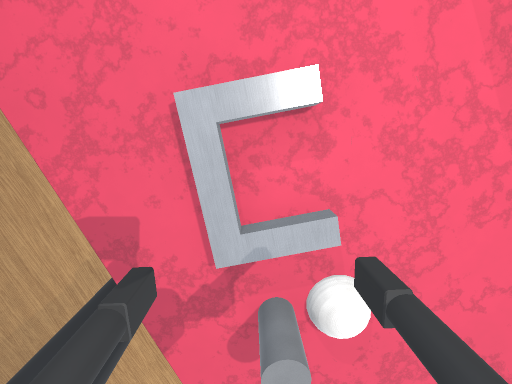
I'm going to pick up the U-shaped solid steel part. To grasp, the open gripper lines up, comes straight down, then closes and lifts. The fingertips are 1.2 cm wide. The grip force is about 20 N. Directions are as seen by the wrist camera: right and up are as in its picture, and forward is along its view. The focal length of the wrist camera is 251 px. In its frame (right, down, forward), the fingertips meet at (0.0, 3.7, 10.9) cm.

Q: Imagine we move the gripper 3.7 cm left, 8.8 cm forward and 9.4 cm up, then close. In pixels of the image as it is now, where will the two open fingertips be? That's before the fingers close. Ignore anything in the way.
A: (153, 120) and (263, 116)

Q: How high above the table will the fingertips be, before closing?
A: 1.4 cm

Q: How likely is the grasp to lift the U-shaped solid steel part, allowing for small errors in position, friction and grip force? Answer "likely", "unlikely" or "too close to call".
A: unlikely

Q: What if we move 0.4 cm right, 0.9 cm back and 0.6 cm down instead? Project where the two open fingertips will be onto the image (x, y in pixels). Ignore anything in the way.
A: (156, 305) and (372, 294)

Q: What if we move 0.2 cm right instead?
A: (161, 282) and (359, 273)

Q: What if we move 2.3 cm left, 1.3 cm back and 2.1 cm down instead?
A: (82, 348) and (307, 336)

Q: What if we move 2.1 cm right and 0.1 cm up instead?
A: (204, 280) and (402, 270)

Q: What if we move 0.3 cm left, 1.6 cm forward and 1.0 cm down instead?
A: (162, 291) and (335, 282)

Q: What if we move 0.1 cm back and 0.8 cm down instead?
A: (155, 301) and (355, 291)

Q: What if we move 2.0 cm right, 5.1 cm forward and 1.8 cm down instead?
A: (219, 280) and (354, 274)

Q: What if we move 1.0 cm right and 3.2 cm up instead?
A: (178, 208) and (376, 200)
